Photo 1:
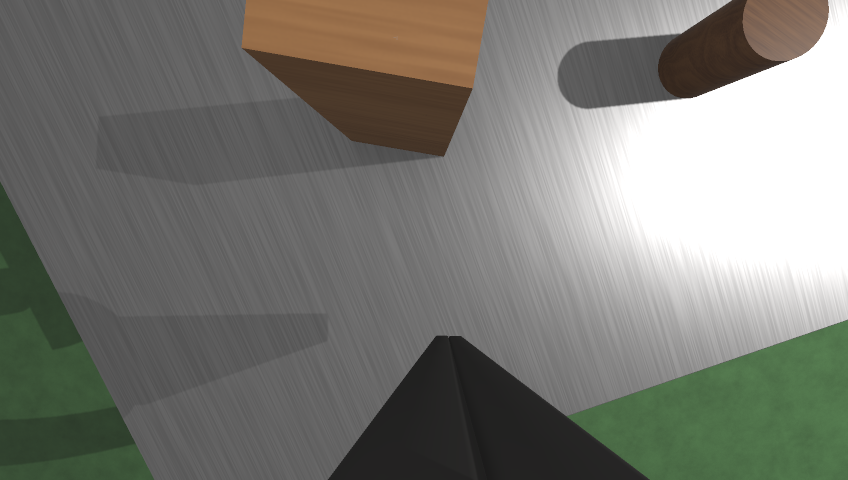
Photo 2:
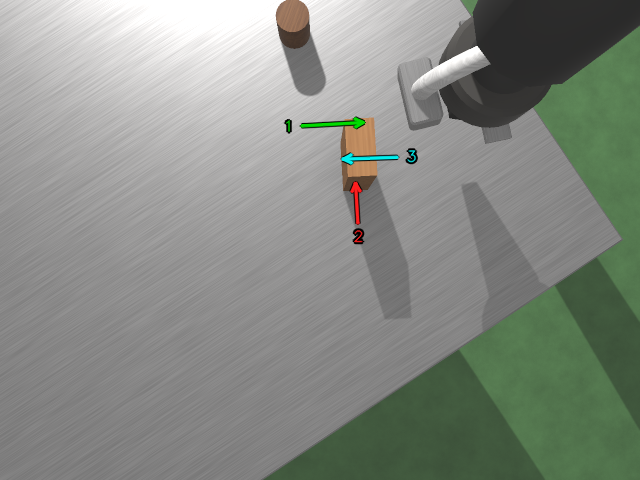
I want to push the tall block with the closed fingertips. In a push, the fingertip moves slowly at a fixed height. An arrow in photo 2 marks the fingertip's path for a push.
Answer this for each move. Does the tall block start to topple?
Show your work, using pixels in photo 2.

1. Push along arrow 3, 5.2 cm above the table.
Center of mass: [357, 157]
Path: [397, 157] to [343, 159]
The push is 5.2 cm up, and the edge of the base is 1.2 cm past the center of mass.
Tipping takes table friction over about 0.2, and most tables have more.
Answer: Yes
